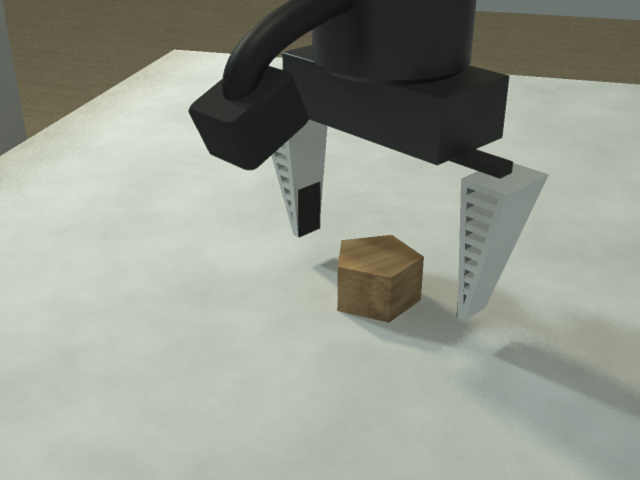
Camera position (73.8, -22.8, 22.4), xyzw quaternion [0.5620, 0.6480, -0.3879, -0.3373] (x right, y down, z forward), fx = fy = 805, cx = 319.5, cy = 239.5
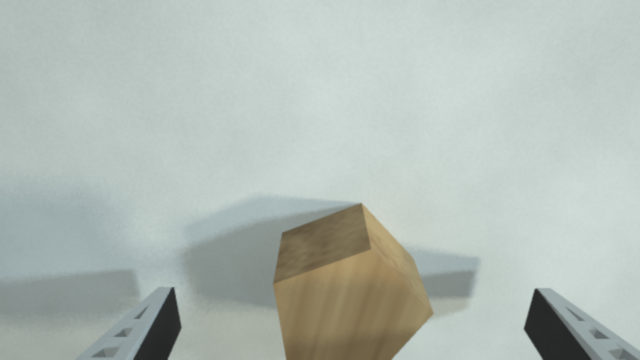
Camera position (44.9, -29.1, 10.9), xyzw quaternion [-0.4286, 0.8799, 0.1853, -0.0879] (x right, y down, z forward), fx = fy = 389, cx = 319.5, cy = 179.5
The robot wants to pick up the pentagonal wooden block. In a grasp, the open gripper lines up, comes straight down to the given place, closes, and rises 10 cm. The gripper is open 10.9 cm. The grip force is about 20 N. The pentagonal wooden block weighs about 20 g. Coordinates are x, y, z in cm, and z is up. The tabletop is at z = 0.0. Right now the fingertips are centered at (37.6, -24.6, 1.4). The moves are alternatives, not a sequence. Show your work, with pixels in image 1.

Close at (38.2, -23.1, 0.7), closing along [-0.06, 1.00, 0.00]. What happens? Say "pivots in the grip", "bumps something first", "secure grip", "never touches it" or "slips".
Open fingertips: (305, 283) and (519, 292)
Their height above the table: 0.7 cm
Way in: clear.
The fingers overlap it by 1.9 cm from their tips.
Width at the pads: 4.2 cm
Once gripped, the pads press on it head-on.
Weight: about 20 g
Center of mass: (376, 276), 0.2 cm horizontally from the middle of where it's gripped
The pads can hold that.
Answer: secure grip

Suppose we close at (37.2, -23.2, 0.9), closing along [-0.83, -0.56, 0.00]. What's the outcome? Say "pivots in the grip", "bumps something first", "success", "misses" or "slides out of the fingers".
Open fingertips: (359, 230) and (469, 326)
Their height above the table: 0.9 cm
Way in: clear.
The fingers overlap it by 1.6 cm from their tips.
Width at the pads: 3.2 cm
Once gripped, the pads press on it about 20° from head-on.
Weight: about 20 g
Center of mass: (376, 276), 1.7 cm horizontally from the middle of where it's gripped
The pads can hold that.
Answer: success

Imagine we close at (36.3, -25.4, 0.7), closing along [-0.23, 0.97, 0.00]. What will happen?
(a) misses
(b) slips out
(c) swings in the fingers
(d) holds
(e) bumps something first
Open fingertips: (267, 270) and (468, 261)
Their height above the table: 0.7 cm
Way in: clear.
The fingers overlap it by 1.9 cm from their tips.
Width at the pads: 3.1 cm
Once gripped, the pads press on it about 20° from head-on.
Weight: about 20 g
Center of mass: (376, 276), 1.8 cm horizontally from the middle of where it's gripped
The pads can hold that.
Answer: d

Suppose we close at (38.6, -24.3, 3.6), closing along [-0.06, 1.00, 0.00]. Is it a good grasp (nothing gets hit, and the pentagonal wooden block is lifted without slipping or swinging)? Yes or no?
Open fingertips: (280, 236) and (501, 245)
Their height above the table: 3.6 cm
Way in: clear.
Between the pads: nothing. They close 1.0 cm short of it.
Answer: No

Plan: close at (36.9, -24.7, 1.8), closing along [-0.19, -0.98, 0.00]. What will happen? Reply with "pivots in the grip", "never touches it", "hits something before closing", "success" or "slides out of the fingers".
Open fingertips: (285, 239) and (486, 272)
Their height above the table: 1.8 cm
Way in: clear.
The fingers overlap it by 0.8 cm from their tips.
Width at the pads: 4.3 cm
Once gripped, the pads press on it about 20° from head-on.
Weight: about 20 g
Center of mass: (376, 276), 1.3 cm horizontally from the middle of where it's gripped
The pads can hold that.
Answer: success

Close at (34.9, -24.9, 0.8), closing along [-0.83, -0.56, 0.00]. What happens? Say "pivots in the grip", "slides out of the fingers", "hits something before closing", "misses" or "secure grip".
Open fingertips: (336, 213) and (435, 301)
Their height above the table: 0.8 cm
Way in: clear.
The fingers overlap it by 1.8 cm from their tips.
They meet a corner or a slope.
That's too steep for friction to hold.
Answer: slides out of the fingers
